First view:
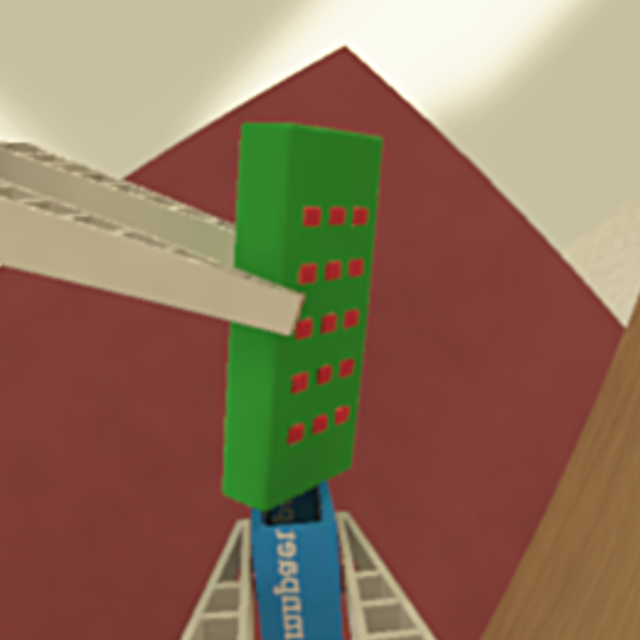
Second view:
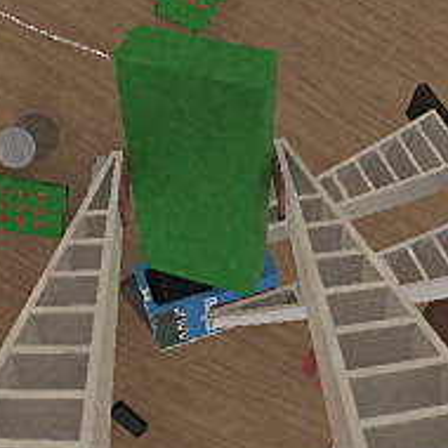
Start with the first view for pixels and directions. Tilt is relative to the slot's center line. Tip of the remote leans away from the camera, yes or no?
Yes

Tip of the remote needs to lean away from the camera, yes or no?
No

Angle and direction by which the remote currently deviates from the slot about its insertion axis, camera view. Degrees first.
40° clockwise

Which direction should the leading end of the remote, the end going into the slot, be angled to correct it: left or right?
right

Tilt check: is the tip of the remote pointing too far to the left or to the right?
left

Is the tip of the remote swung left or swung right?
It's swung left.

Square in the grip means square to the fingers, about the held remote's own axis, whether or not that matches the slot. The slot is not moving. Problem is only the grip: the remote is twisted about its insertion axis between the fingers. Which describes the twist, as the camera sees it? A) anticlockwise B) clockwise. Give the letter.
B

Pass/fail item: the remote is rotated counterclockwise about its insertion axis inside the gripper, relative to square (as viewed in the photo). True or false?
False

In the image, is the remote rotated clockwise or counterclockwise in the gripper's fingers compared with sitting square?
clockwise
